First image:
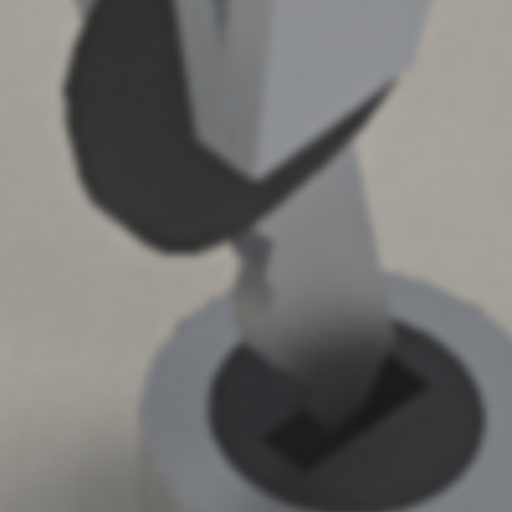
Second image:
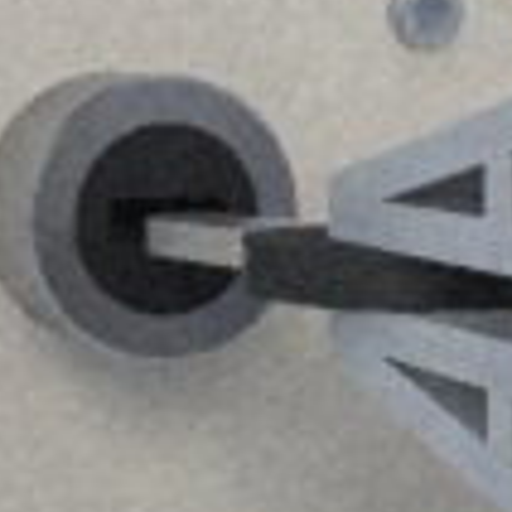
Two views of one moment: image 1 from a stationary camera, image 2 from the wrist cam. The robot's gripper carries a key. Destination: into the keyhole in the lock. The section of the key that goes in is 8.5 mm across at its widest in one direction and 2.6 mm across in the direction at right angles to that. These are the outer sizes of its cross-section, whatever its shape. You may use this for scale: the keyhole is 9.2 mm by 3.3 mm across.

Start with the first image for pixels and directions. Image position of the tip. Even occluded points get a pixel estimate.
(327, 404)

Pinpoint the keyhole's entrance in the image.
(345, 412)

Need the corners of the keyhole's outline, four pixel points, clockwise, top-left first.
(259, 438), (386, 351), (431, 386), (305, 475)

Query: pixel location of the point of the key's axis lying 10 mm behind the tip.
(302, 292)

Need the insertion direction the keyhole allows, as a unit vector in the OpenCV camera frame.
[0.09, 0.81, 0.58]

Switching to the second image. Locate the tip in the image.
(176, 229)

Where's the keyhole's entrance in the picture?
(167, 219)

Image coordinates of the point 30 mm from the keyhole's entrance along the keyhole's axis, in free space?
(322, 253)

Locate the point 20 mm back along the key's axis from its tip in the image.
(325, 250)

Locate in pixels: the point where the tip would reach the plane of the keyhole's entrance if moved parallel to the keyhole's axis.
(174, 229)

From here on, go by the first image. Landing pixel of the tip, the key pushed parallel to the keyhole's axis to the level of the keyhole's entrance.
(327, 410)

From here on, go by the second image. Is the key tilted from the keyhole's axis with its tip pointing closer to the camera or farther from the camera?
closer

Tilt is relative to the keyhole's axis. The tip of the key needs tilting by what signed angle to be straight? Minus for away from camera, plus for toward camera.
-11°

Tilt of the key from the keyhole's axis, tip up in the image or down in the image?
down

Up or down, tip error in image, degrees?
Down 2°

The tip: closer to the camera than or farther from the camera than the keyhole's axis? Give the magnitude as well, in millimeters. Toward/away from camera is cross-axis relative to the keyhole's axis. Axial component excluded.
0.8 mm farther
